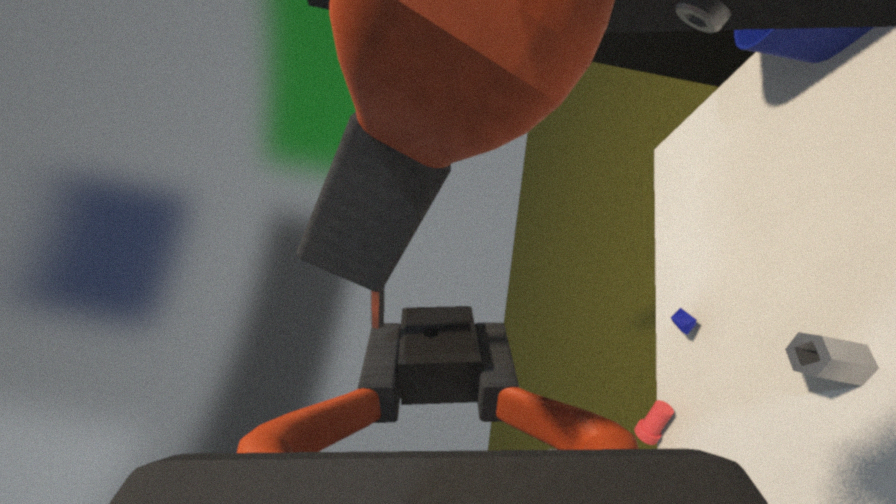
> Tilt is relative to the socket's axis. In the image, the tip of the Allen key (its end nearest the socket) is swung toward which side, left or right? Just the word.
left
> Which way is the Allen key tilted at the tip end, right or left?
Left
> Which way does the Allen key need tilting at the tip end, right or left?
Right
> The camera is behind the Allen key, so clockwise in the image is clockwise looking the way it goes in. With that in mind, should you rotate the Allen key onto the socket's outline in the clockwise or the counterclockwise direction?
Rotate it in the clockwise direction.
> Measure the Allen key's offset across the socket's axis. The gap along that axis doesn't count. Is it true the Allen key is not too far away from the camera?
No
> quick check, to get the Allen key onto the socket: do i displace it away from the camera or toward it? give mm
toward the camera, 2.2 mm
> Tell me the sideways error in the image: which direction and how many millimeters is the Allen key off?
Left, 13.2 mm
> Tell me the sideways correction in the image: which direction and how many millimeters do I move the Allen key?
Right, 13.2 mm
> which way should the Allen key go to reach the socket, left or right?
right
